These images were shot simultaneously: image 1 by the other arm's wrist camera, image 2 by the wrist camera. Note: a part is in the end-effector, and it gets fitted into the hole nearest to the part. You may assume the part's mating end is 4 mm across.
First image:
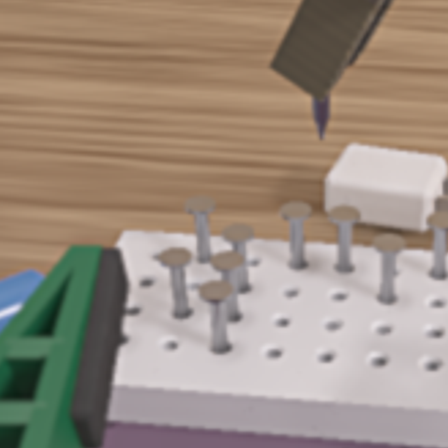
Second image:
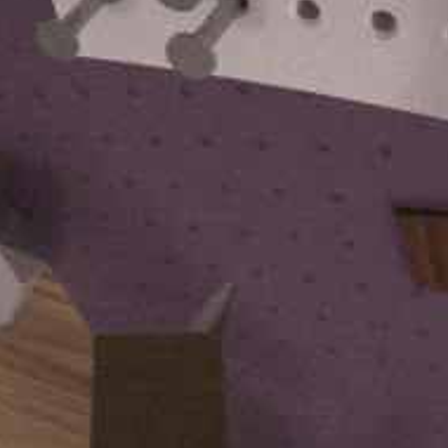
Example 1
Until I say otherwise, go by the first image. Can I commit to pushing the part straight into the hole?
Yes. It's lined up and straight, so guide it straight in.

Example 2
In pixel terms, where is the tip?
(321, 140)

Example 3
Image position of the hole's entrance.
(325, 355)

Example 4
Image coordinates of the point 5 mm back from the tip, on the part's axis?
(321, 119)

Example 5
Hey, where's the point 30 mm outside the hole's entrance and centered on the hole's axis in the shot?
(323, 255)

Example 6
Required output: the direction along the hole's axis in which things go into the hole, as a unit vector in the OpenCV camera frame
[-0.02, 0.80, 0.60]

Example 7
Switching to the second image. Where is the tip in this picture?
(231, 282)

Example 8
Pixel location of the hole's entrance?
(380, 24)

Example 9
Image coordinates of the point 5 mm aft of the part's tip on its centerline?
(214, 312)

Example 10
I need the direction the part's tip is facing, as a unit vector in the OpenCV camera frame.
[0.46, -0.77, 0.45]

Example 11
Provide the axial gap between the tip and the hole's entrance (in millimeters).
60

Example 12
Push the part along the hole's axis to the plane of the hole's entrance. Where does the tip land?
(380, 23)

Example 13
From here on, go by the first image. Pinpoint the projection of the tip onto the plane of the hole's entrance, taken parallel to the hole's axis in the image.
(324, 355)
